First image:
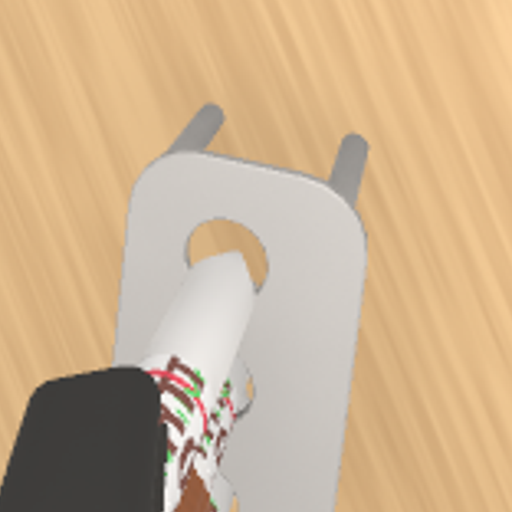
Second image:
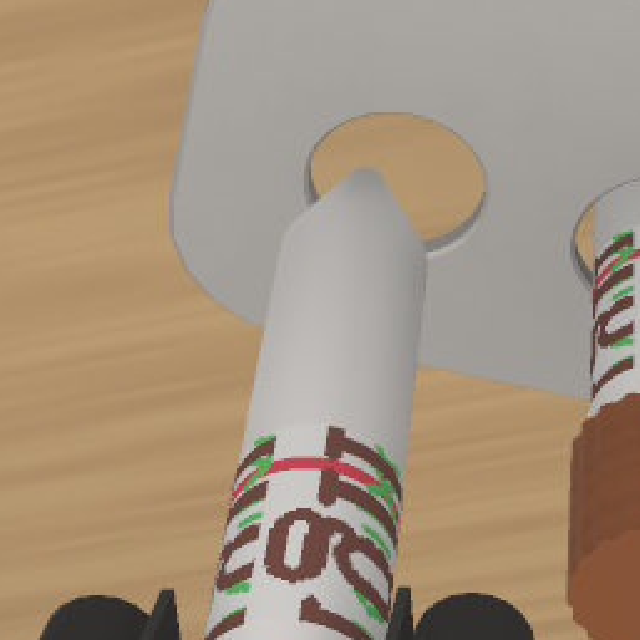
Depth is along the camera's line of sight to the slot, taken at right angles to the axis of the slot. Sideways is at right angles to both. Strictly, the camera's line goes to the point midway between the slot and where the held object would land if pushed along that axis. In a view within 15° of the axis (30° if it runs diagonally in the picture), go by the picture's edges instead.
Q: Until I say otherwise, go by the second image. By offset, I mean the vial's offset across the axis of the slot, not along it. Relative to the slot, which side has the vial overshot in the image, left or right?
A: Left
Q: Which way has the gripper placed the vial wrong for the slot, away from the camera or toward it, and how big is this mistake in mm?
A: Toward the camera, 2.2 mm.
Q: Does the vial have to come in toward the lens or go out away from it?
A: out
